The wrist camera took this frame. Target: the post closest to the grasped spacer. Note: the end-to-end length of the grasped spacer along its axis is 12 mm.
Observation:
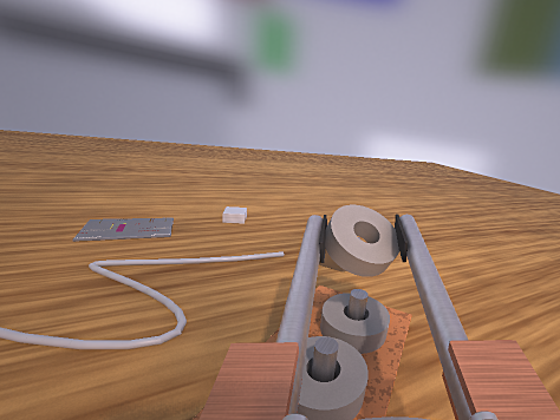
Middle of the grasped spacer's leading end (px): [357, 246]
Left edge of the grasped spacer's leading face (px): [324, 232]
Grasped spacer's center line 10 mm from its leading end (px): [365, 234]
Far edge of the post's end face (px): [360, 289]
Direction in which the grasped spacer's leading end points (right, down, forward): [-0.38, 0.65, 0.65]

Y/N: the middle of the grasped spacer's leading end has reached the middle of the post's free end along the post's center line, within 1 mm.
No
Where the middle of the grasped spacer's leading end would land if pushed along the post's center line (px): [350, 289]
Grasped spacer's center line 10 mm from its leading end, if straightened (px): [360, 229]

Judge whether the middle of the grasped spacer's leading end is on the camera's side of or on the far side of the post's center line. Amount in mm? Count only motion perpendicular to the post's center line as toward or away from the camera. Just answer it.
3.5 mm to the far side

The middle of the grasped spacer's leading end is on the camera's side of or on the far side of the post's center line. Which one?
Far side

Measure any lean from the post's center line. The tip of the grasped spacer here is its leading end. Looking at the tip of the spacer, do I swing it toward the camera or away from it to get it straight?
Toward

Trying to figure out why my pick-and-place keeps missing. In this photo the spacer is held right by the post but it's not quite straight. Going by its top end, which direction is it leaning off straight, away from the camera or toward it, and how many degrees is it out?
Toward the camera, 23°

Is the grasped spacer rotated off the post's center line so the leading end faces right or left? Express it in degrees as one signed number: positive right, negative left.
-18
